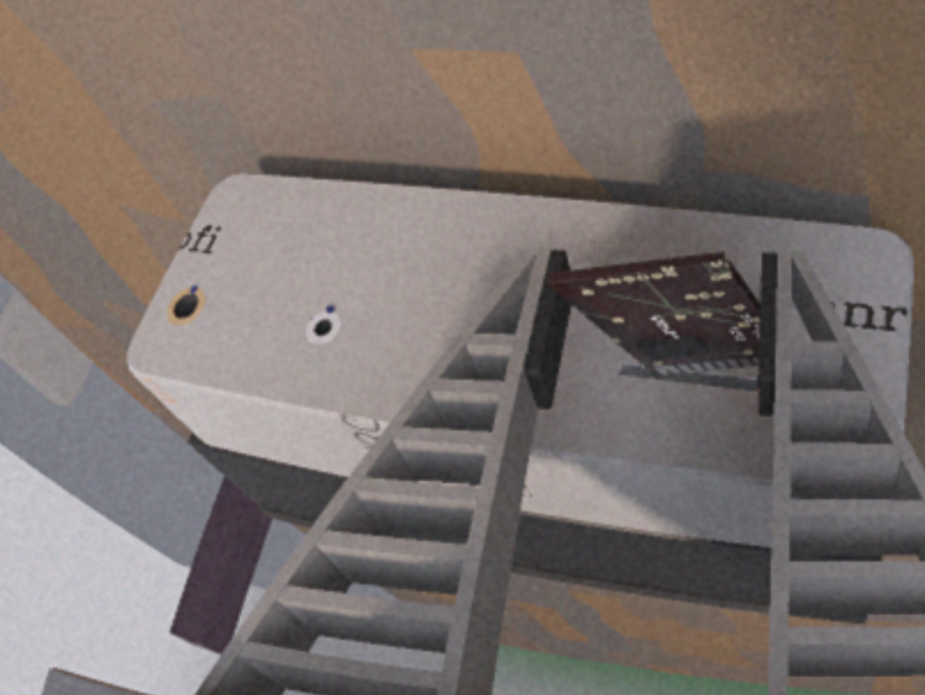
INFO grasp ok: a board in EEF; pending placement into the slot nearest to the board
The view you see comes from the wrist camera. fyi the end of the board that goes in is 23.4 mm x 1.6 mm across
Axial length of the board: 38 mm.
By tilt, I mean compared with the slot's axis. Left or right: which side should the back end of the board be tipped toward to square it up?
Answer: Right

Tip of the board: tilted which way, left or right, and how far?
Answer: 16° to the right

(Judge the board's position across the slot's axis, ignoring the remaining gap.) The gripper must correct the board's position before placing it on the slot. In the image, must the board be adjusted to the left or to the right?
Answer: To the left

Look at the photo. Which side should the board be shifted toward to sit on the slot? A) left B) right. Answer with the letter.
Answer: A

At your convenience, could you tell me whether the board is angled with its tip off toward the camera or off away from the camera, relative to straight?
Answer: Away

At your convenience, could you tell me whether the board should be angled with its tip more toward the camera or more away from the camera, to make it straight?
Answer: Toward

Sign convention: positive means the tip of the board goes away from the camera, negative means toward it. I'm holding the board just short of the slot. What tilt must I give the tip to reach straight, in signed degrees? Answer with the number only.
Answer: -9

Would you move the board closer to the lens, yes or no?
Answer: No

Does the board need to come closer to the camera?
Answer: No.

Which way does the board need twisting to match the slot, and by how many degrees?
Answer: Clockwise, 6°

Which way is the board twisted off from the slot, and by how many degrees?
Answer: Counterclockwise, 6°
